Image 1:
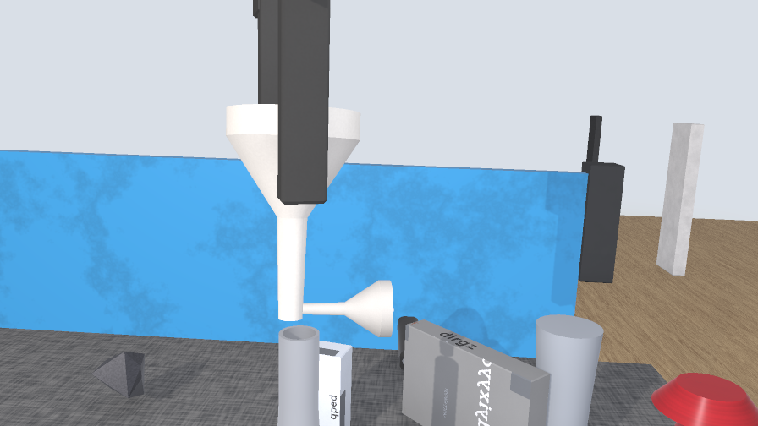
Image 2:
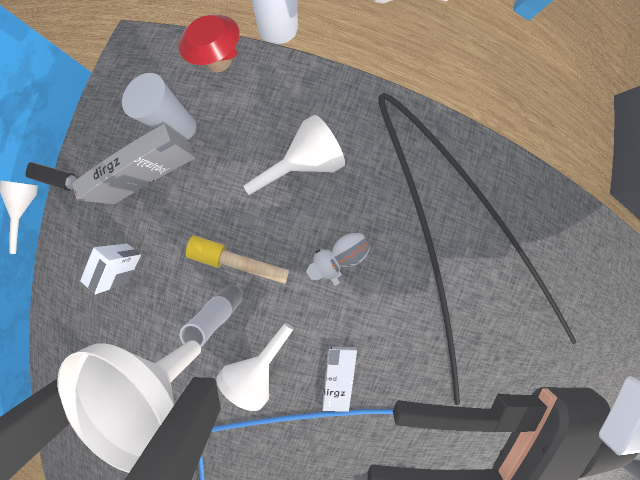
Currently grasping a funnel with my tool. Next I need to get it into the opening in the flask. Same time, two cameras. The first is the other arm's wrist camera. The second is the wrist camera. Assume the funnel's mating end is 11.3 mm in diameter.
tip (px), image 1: (290, 318)
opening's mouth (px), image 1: (299, 333)
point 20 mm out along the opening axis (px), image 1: (299, 283)
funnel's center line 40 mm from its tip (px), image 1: (292, 213)
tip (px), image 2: (193, 348)
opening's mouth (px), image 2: (192, 336)
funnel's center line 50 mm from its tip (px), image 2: (145, 386)
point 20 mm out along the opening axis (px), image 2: (180, 349)
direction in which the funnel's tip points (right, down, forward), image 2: [0.04, -0.02, 1.00]
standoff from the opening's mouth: 0.7 cm
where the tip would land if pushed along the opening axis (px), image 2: (197, 343)
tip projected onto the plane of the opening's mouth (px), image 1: (290, 336)
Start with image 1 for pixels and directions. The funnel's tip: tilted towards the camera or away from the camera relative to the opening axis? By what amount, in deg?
towards, 6°
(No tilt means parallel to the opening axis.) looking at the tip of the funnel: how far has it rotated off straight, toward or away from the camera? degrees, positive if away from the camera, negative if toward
-6°
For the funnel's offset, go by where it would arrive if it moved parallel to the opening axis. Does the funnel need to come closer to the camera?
No.
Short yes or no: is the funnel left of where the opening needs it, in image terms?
Yes
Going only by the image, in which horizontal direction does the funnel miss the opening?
Leftward
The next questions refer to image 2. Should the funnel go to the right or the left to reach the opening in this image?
The left
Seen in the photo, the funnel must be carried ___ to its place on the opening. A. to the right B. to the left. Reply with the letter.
B
